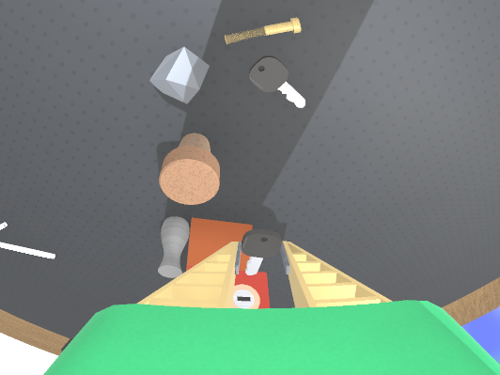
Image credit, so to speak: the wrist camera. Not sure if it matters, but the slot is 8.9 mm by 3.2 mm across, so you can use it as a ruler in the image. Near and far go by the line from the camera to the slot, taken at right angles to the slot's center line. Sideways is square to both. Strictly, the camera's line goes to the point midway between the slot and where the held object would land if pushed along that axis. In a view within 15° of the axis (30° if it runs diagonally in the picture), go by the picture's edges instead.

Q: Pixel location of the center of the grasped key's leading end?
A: x=249, y=273
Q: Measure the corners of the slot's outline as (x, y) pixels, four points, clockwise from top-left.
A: x=237, y=296, x=250, y=297, x=250, y=301, x=237, y=300
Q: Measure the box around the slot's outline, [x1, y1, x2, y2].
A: [237, 296, 250, 301]
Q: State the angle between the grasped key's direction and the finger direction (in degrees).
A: 56°
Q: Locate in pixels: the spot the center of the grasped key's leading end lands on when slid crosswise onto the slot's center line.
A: x=246, y=294
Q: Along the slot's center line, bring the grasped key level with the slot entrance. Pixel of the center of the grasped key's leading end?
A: x=247, y=278
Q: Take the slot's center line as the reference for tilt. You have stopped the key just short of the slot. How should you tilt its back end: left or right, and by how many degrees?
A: Right, 2°
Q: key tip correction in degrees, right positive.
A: -2
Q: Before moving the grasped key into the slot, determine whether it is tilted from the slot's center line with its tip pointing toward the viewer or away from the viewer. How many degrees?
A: Away, 1°
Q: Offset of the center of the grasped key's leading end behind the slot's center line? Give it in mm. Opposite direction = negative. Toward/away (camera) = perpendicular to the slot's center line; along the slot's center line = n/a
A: 15.3
